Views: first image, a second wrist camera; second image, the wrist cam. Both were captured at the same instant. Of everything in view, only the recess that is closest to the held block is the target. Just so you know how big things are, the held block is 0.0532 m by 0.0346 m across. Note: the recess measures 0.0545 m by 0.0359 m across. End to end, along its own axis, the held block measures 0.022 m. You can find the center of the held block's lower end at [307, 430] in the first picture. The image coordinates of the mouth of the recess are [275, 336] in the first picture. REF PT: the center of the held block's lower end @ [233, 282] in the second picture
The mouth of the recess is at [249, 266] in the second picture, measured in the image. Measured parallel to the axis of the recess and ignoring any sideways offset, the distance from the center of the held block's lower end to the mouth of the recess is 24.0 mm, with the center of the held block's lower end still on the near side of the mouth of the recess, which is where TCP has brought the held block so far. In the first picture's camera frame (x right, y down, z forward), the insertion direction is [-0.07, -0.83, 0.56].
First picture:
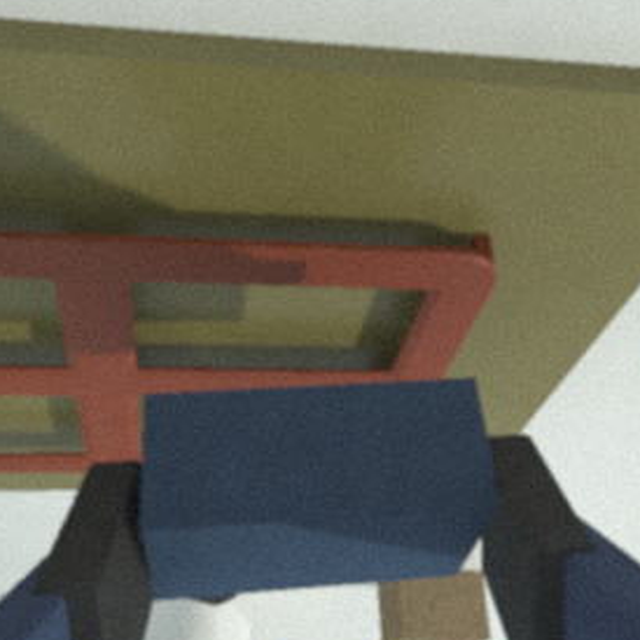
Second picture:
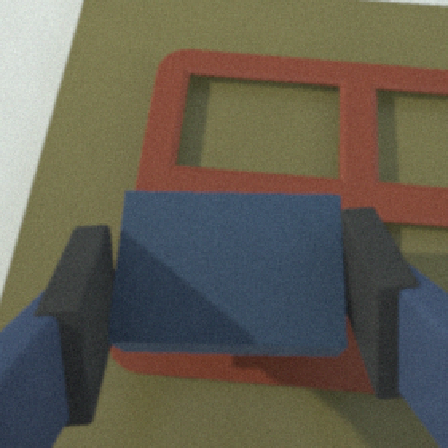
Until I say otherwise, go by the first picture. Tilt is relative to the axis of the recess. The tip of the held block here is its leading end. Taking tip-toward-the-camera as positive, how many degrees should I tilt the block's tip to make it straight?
3 degrees
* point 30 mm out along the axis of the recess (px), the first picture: [278, 485]
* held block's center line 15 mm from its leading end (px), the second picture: [231, 270]
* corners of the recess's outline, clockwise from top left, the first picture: [131, 286], [430, 294], [392, 376], [135, 373]
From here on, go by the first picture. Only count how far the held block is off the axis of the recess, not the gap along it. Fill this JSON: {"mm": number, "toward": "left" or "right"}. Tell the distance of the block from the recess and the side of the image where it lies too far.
{"mm": 5.3, "toward": "right"}
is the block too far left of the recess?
no
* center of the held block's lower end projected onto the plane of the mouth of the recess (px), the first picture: [302, 310]
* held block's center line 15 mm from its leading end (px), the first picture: [314, 515]
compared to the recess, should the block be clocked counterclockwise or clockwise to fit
clockwise
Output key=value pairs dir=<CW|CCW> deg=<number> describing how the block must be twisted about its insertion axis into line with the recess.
dir=CW deg=3
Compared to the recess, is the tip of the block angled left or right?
Left.
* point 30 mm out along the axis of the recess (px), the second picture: [252, 236]
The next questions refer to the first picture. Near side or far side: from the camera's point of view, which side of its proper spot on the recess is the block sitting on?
Near side
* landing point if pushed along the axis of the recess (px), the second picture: [233, 302]
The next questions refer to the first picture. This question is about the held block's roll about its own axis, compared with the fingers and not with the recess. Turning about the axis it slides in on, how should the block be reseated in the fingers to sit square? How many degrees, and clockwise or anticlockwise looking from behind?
5 degrees anticlockwise
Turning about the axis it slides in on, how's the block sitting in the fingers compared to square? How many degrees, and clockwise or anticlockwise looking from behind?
5 degrees clockwise
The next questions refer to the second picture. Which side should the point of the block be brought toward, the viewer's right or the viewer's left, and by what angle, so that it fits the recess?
The viewer's left, 2°
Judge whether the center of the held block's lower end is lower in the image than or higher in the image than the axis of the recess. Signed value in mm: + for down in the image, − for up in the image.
10.4
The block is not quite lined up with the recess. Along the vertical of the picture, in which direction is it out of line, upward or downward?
Downward
